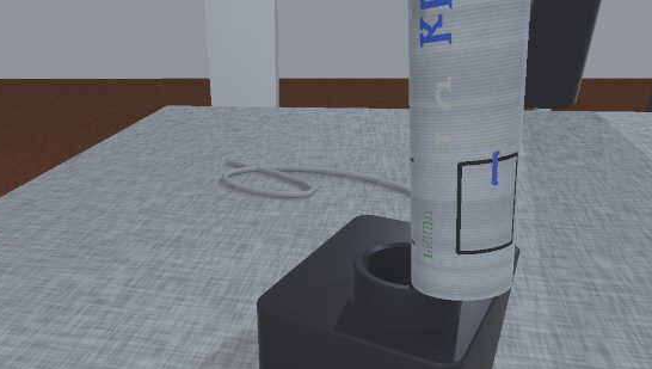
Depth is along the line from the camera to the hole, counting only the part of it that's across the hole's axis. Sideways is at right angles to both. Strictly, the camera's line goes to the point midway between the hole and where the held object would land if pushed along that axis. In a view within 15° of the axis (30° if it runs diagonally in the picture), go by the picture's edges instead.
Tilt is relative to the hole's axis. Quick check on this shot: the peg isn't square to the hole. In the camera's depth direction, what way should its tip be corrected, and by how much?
Away from the camera, 5.1°
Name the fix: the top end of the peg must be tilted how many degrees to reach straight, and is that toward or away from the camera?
5.1 degrees toward the camera
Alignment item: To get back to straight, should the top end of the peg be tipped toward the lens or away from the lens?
The top end should be tipped 5.1° toward the lens.
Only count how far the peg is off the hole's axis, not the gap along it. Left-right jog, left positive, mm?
11.2 mm
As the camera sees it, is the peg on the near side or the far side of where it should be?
the near side
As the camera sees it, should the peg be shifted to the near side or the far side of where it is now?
the far side
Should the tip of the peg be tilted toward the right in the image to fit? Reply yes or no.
no
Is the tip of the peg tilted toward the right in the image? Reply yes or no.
yes
